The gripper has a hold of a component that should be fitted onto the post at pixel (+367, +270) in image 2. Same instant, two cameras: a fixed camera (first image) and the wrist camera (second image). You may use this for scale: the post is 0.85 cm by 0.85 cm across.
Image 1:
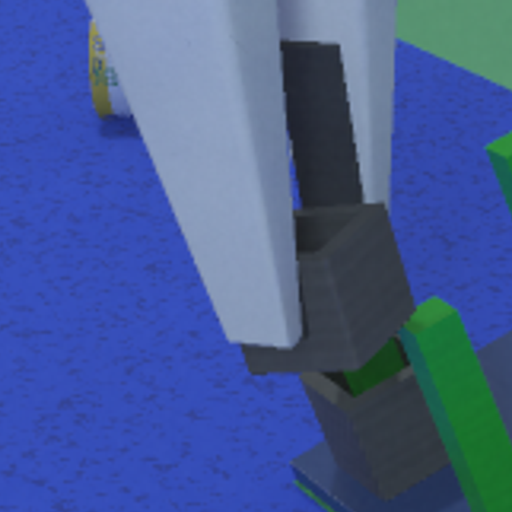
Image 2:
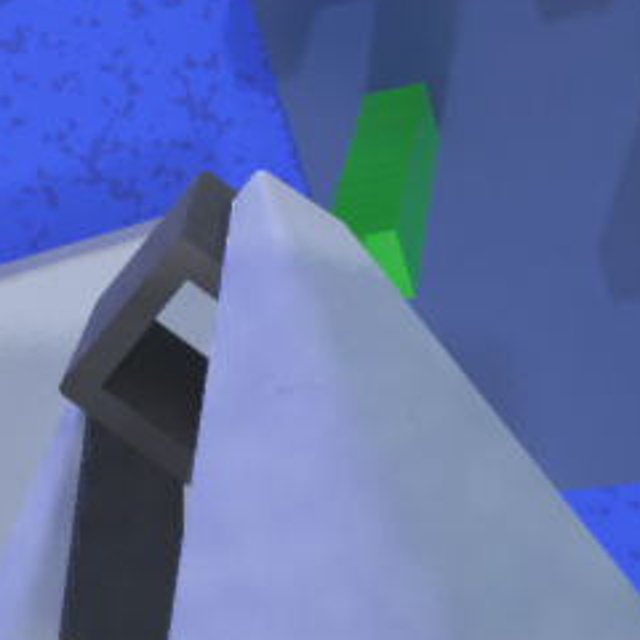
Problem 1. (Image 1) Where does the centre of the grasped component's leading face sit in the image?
(333,342)

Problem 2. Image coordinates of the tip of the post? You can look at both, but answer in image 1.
(425,315)

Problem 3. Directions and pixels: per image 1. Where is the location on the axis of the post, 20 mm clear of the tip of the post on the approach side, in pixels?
(383,213)

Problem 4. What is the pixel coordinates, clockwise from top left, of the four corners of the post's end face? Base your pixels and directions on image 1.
(392,320), (435,295), (457,310), (414,335)

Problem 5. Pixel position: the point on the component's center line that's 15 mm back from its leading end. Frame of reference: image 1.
(308,260)

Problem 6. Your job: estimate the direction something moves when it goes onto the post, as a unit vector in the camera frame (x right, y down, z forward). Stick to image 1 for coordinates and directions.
[0.34, 0.86, 0.38]

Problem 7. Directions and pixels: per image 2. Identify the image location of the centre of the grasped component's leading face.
(224,294)

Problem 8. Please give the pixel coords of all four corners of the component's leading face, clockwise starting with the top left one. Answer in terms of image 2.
(203,165), (361,281), (244,416), (92,306)

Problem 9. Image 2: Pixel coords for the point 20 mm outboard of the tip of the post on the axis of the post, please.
(346,367)

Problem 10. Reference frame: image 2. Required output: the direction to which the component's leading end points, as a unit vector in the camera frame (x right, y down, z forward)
[0.13, -0.27, 0.96]

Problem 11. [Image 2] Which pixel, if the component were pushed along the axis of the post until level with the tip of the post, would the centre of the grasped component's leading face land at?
(230,280)

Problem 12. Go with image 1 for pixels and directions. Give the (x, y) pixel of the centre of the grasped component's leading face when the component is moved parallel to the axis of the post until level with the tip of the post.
(340,358)

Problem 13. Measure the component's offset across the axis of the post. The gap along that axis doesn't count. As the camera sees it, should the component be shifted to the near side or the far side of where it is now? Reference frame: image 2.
the near side

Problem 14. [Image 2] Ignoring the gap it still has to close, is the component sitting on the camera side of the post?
No

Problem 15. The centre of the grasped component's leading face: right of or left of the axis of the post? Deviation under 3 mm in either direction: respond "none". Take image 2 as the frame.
left

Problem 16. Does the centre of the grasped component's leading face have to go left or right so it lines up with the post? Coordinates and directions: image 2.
right

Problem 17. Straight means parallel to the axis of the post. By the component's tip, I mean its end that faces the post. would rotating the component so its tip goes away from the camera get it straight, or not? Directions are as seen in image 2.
no

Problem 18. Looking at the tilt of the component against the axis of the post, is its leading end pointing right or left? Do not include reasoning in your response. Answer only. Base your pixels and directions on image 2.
left

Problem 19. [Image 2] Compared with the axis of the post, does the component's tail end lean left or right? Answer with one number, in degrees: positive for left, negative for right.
-4
